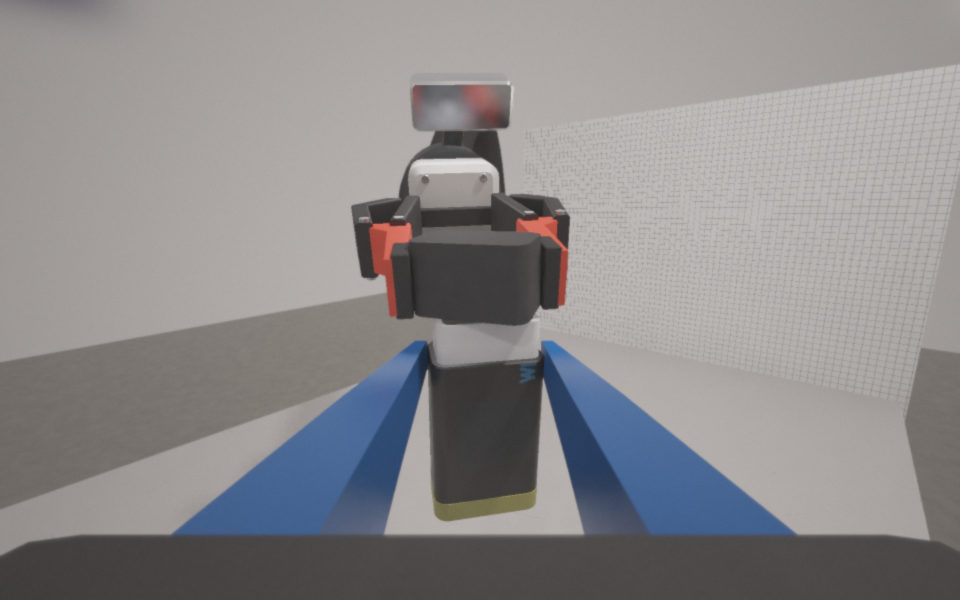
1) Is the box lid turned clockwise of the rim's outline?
Yes.
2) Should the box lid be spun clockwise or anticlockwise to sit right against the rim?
anticlockwise
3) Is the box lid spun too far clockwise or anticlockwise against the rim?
clockwise
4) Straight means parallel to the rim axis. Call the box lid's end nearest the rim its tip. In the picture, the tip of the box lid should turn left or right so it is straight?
left
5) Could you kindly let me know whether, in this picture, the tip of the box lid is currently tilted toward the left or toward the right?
The tip is tilted toward the right.
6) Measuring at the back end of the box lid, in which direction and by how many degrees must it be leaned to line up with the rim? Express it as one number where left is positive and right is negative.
-2°
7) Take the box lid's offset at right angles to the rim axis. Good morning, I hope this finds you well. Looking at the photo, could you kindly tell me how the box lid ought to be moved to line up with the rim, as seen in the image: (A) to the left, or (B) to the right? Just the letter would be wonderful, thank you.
B
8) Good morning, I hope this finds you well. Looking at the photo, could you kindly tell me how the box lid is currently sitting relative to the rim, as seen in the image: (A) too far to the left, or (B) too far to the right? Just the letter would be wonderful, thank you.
A
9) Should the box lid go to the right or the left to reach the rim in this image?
The right
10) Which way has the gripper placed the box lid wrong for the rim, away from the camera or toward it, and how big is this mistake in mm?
Toward the camera, 3 mm.
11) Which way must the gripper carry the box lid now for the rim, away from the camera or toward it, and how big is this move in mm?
Away from the camera, 3 mm.
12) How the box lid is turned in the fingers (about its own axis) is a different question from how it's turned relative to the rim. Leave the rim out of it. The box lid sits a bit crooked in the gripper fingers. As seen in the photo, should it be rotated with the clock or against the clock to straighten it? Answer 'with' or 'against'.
against
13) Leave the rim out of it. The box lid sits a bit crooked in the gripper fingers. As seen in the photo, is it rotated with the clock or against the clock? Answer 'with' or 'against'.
with
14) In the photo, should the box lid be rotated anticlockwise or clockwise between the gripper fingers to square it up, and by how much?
It should be rotated 26° anticlockwise between the fingers.
